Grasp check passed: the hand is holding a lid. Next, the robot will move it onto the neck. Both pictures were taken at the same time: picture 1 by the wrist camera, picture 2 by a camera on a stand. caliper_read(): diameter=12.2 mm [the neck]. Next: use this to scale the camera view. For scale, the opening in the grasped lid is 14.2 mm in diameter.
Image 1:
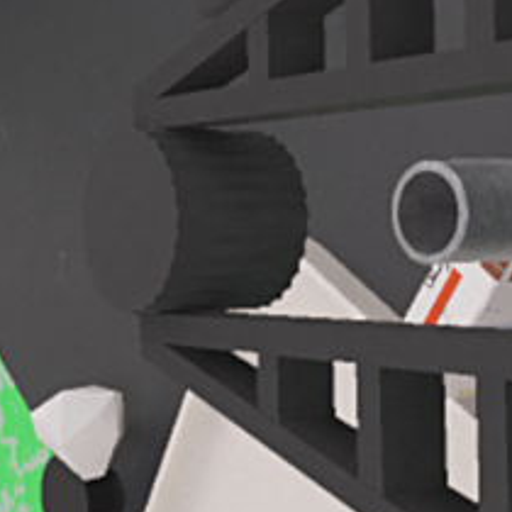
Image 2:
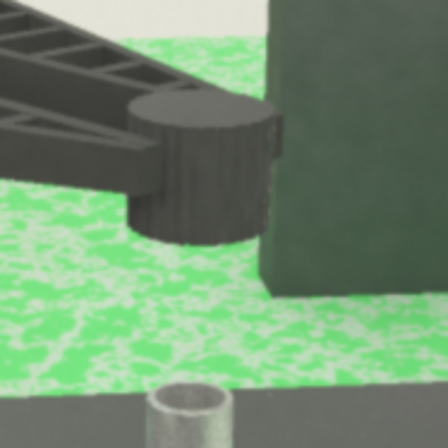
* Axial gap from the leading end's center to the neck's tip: 25 mm
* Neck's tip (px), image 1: [427, 212]

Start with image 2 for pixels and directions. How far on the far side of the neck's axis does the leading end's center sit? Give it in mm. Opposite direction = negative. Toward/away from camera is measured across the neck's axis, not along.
0
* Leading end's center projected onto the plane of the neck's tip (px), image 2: [192, 396]
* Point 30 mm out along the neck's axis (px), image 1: [219, 218]
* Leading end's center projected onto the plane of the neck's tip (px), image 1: [426, 215]
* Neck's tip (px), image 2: [190, 396]

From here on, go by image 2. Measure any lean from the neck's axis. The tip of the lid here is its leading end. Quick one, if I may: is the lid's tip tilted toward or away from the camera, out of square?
Away
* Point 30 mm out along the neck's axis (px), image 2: [195, 189]
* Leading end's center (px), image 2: [196, 222]
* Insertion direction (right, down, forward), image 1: [0.86, -0.02, 0.51]
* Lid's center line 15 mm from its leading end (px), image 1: [134, 220]
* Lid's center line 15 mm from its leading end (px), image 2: [200, 114]
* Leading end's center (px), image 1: [253, 220]
